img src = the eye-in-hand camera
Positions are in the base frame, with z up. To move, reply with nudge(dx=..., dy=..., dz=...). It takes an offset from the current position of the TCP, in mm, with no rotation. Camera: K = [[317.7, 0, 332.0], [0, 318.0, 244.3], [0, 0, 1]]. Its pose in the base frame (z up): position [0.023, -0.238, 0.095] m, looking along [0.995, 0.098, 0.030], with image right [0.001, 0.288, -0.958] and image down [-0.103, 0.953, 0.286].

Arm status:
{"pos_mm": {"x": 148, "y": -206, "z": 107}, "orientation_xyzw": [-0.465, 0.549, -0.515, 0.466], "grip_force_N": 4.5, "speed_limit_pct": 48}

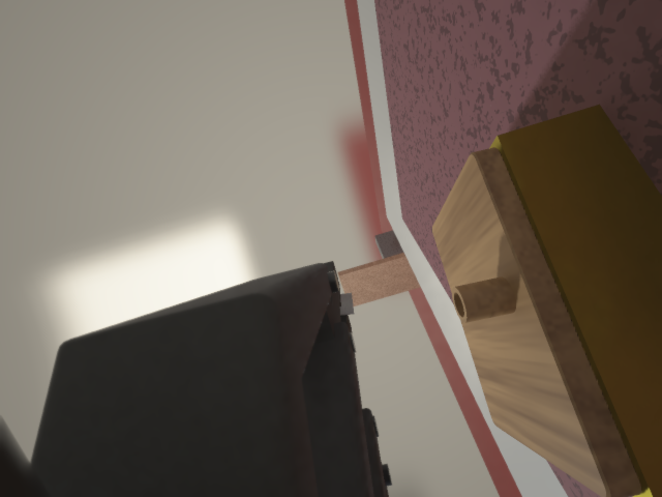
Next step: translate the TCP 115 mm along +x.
nudge(dx=115, dy=0, dz=0)
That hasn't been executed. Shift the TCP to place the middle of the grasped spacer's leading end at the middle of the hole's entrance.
nudge(dx=-14, dy=7, dz=-35)
